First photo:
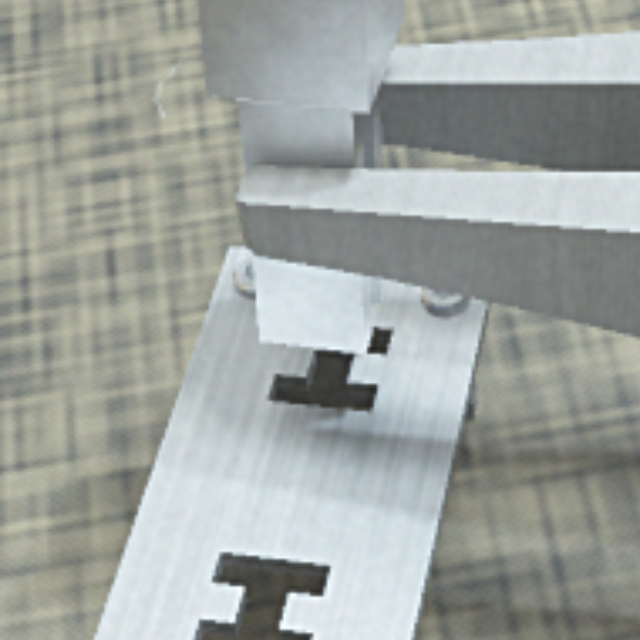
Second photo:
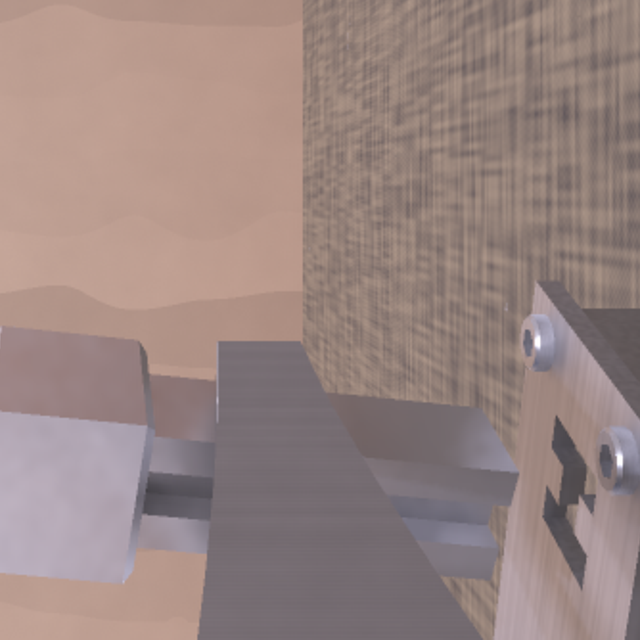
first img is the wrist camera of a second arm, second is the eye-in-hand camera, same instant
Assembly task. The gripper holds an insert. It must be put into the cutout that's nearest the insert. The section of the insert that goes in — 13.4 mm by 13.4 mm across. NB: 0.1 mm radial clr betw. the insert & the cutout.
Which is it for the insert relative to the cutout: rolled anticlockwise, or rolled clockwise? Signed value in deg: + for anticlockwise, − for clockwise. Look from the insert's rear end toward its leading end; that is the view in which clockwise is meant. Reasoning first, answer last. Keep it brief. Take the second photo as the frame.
Across its leading end, its midline runs from [472, 543] to [499, 438]
Matched to the cutout, that would run from [472, 543] to [499, 438]
So it's rolled about 0°
Answer: 0

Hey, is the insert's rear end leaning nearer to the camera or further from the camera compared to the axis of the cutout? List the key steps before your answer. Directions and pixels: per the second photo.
If it were straight, the insert would be seen about 75° from end-on
It's seen about 69° from end-on
Its rear end leans 75 - 69 = 6° nearer to the camera, so its leading end points further from the camera
Answer: Nearer

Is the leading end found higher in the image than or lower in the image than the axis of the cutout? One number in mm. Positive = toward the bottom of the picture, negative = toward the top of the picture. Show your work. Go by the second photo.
Leading end at [485, 491], cutout at [568, 499]
Gap along the axis ≈ 9.2 mm
Pushed straight in, it lands at [569, 491]
Its miss has a component of 8.0 px toward the top of the picture
Scale that way ≈ 9.34 px/mm
Offset = 8.0 / 9.34 = 0.9 mm
Answer: -0.9

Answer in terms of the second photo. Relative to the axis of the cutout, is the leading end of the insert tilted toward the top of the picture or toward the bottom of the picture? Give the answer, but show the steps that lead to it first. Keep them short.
Leading end at [485, 491]
50 mm back along its center line: [34, 447]
If it were straight, that would be at [32, 491]
The difference has a component of 43.3 px toward the top of the picture
At about 9.4 px/mm, that's 43.3 / 9.4 = 4.6 mm
Its rear end leans asin(4.6 / 50) = 5° that way, so its leading end points toward the bottom of the picture
Answer: Down

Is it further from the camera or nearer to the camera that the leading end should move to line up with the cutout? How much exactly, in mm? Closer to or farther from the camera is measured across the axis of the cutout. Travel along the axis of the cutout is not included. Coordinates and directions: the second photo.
Further, 0.6 mm
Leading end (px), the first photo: [325, 311]
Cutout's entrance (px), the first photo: [331, 364]
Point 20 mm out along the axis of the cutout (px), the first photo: [313, 260]
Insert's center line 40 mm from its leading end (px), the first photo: [307, 52]
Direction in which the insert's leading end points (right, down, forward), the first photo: [0.03, 0.81, 0.59]
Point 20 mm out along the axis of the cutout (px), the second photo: [387, 499]
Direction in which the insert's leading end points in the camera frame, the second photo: [0.99, 0.11, 0.07]
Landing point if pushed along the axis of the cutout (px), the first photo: [332, 358]
